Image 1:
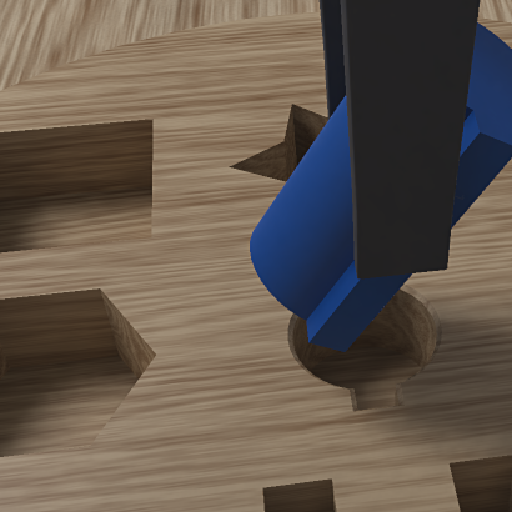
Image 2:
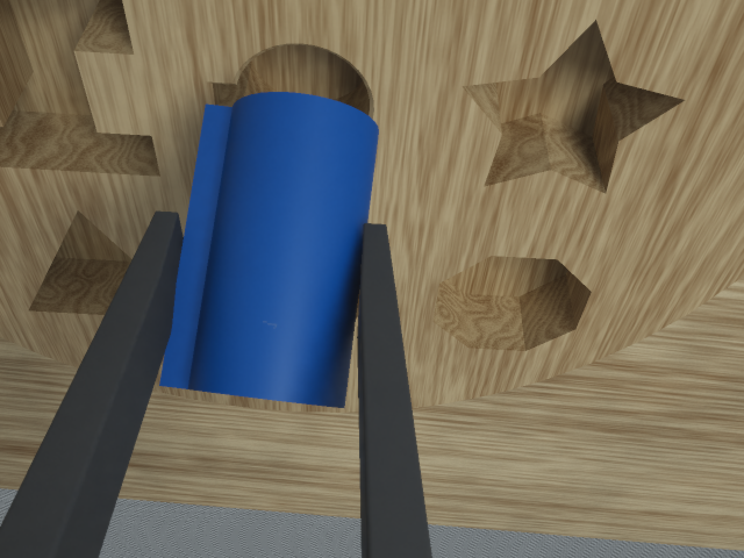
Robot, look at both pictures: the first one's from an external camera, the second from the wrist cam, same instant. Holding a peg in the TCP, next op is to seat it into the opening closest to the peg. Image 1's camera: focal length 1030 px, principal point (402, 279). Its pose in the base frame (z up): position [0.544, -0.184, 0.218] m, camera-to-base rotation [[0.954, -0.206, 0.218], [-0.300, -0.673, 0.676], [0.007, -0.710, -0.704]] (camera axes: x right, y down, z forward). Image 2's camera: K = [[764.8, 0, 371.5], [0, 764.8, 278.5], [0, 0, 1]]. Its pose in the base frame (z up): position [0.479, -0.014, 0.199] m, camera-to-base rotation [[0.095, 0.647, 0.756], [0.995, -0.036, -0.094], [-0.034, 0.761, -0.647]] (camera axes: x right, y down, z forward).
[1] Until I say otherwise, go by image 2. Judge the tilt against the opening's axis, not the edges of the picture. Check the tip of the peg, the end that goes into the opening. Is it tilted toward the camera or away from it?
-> Toward the camera
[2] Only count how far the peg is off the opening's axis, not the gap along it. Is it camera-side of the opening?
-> Yes.
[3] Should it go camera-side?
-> No.
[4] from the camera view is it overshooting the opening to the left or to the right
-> to the right
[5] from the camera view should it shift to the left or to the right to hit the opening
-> to the left
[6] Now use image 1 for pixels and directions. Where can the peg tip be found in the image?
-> (317, 270)
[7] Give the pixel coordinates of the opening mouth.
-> (364, 330)
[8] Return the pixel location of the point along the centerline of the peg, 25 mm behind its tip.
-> (383, 184)
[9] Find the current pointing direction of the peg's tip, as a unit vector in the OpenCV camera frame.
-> [-0.53, 0.62, 0.59]
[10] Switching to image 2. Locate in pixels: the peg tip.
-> (305, 122)
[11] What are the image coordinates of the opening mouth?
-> (302, 106)
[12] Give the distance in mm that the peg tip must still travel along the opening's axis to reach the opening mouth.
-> 16.4 mm
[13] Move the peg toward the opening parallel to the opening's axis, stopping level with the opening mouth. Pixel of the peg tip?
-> (312, 74)
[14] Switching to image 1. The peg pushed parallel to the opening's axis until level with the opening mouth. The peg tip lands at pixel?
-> (321, 326)
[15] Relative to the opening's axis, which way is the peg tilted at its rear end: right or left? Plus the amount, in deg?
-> 31 degrees right
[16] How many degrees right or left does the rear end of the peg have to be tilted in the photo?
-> 31° left.
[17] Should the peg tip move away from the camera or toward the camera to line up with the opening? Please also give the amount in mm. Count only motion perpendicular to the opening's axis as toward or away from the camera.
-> 1.7 mm toward
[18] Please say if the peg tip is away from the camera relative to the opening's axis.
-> yes
